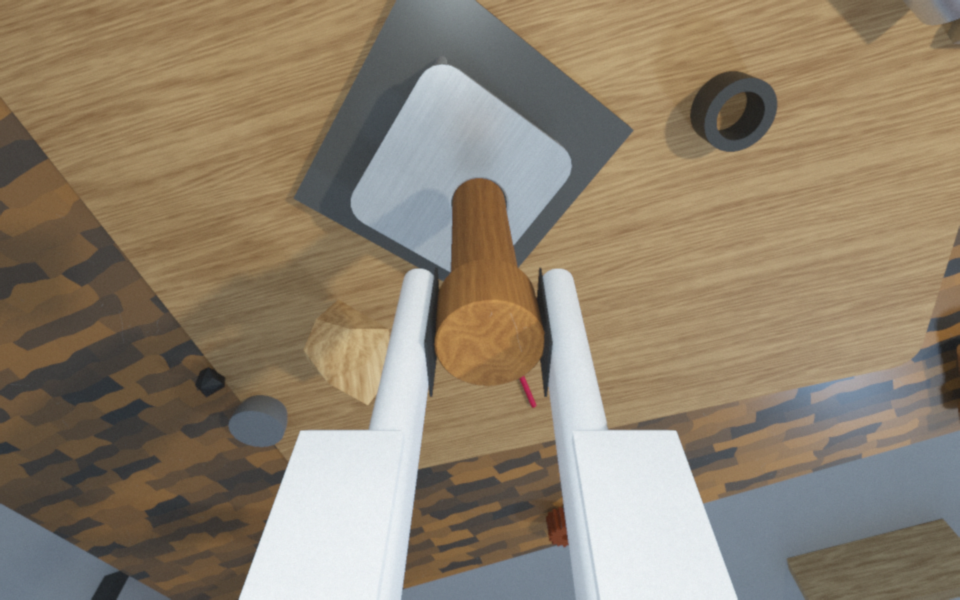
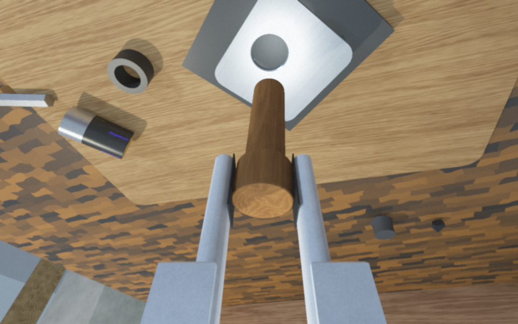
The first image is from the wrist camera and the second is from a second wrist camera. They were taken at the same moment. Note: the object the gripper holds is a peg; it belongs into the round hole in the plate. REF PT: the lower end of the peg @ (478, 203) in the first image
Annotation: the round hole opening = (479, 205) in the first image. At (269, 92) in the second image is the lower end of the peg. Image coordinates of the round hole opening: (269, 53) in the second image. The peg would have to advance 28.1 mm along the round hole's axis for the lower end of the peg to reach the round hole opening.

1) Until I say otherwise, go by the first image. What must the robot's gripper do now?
Shift the peg 1.34 cm farther from the camera. Then slide it straight in.

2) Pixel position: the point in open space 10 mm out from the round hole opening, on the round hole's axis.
(479, 215)

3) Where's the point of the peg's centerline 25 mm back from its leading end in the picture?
(480, 231)

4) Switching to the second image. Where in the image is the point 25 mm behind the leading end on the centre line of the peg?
(267, 114)

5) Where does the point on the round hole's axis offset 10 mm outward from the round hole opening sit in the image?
(269, 60)

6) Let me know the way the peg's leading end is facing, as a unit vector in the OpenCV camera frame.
[0.05, -0.73, 0.68]

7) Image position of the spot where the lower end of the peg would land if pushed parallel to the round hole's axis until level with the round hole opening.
(270, 71)

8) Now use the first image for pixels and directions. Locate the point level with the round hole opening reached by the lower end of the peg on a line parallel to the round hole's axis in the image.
(476, 177)
